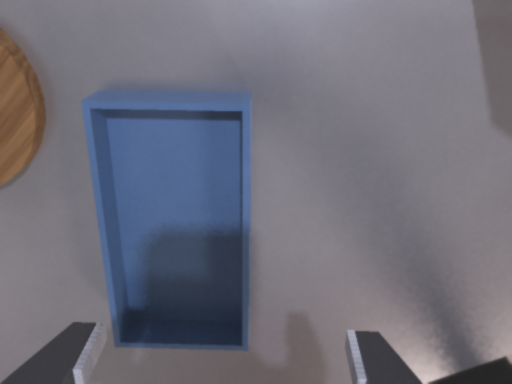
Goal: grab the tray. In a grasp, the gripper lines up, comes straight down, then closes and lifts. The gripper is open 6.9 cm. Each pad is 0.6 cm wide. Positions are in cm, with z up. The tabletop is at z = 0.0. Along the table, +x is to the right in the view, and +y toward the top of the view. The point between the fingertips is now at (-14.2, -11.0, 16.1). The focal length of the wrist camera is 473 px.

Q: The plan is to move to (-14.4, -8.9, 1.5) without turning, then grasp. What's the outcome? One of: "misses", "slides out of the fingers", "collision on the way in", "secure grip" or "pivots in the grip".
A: secure grip

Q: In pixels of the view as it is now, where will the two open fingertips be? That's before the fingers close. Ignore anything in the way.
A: (180, 126) and (305, 129)

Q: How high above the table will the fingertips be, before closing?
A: 1.5 cm

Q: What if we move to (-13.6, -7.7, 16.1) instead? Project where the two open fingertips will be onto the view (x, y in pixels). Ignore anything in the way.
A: (112, 231) and (376, 238)

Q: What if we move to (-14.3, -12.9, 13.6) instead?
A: (130, 325) and (325, 331)
